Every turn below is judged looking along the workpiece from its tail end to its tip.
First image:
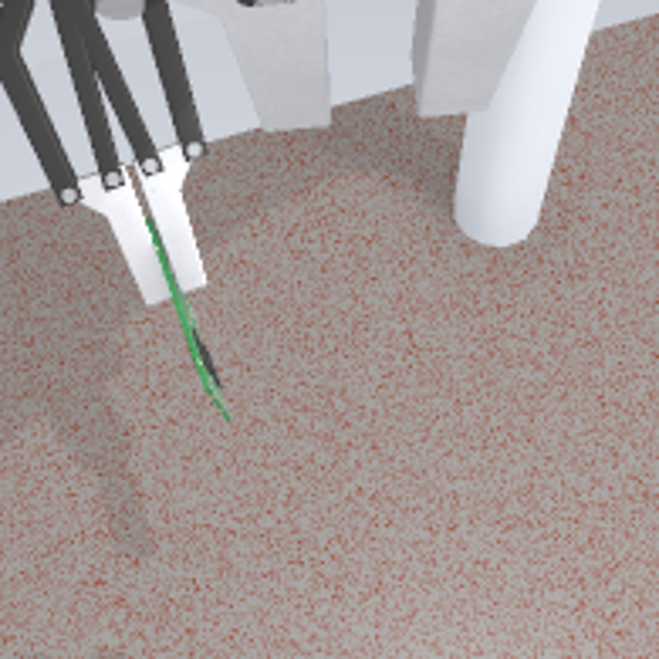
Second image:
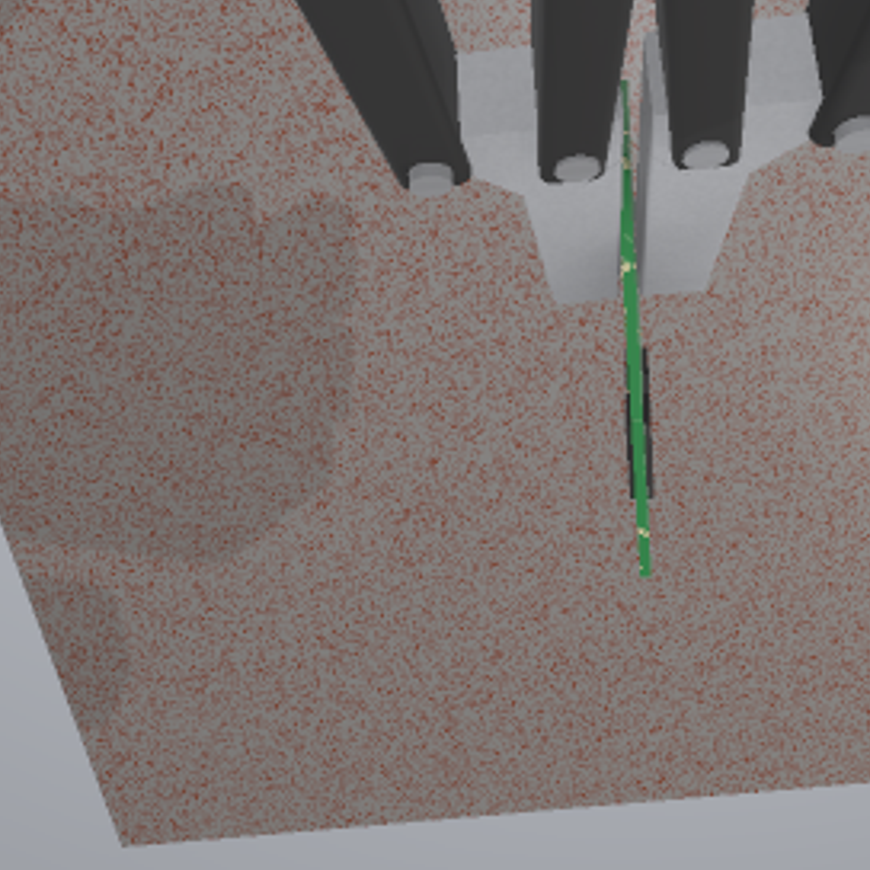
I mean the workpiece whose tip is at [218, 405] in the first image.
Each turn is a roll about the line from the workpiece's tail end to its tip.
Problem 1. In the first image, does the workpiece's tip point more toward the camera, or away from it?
Toward
